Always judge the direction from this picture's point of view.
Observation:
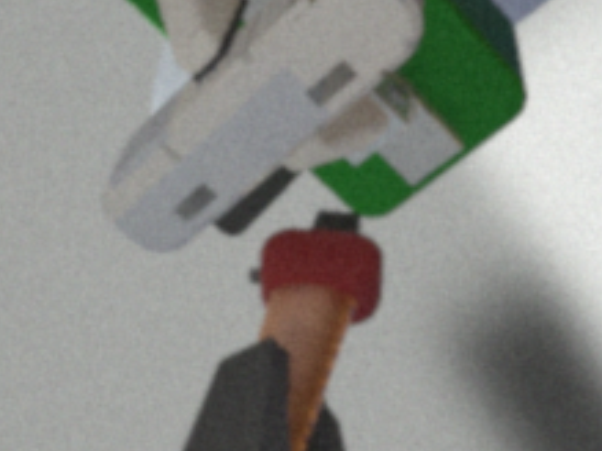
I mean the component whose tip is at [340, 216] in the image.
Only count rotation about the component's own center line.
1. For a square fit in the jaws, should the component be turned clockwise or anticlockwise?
anticlockwise
